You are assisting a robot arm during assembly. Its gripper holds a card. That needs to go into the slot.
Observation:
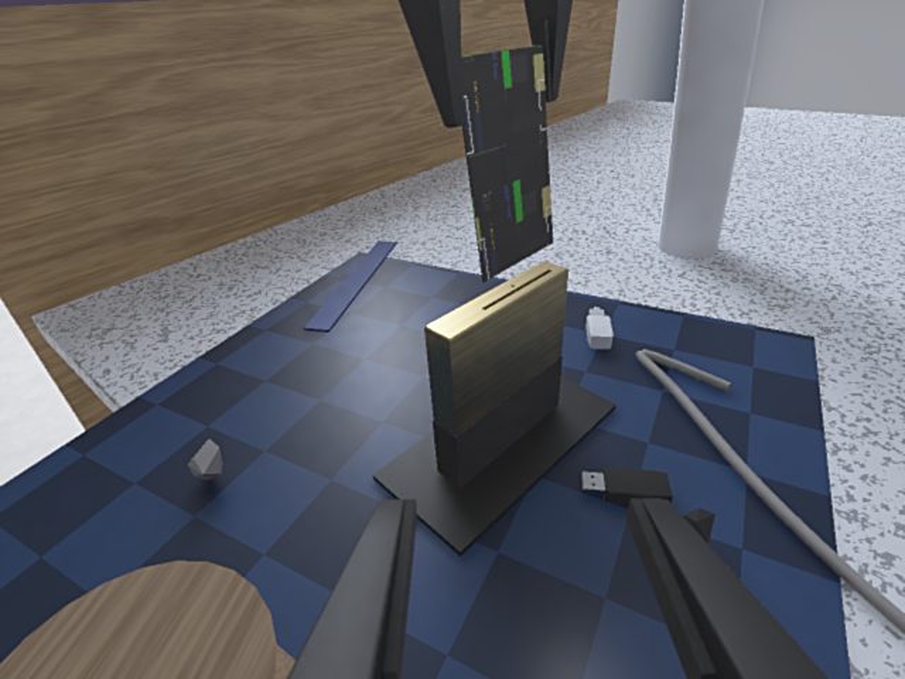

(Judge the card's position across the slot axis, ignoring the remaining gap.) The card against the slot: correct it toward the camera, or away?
away

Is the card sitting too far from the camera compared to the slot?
No

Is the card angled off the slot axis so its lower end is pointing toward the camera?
Yes

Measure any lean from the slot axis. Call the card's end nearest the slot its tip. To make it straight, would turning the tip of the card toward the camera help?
No

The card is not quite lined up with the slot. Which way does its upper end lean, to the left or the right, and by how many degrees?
To the left, 6°

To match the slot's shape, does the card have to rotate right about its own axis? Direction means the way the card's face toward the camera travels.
No
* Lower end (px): [520, 261]
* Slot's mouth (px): [518, 288]
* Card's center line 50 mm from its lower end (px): [510, 148]
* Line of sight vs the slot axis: 62°
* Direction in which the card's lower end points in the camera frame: [0.15, 0.87, 0.47]
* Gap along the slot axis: 24.6 mm
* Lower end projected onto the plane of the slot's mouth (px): [519, 307]
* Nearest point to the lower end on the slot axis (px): [519, 244]
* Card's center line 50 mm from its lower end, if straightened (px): [523, 150]
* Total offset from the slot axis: 19.1 mm
